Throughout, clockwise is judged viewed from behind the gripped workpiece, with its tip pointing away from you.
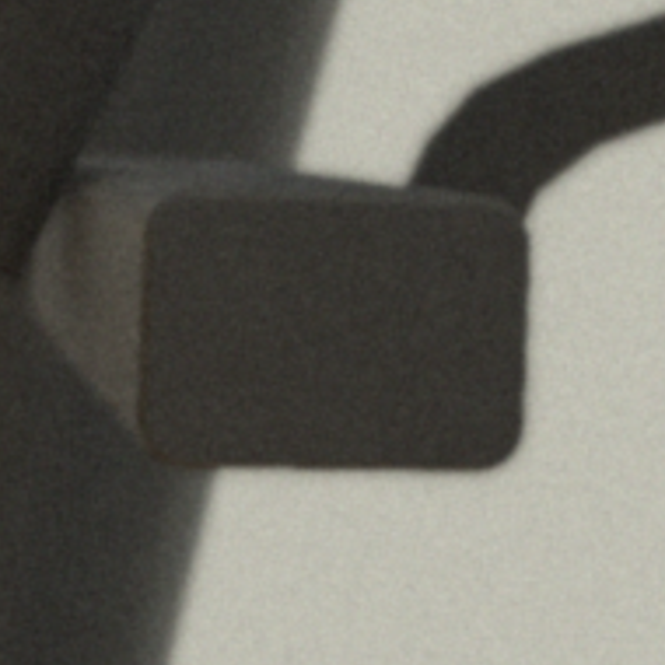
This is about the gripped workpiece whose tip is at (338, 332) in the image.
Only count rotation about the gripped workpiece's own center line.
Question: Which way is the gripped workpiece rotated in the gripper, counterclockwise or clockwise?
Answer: Clockwise

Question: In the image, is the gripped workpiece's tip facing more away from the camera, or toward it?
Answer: Toward

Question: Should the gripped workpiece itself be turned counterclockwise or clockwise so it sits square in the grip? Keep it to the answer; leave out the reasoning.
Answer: Counterclockwise
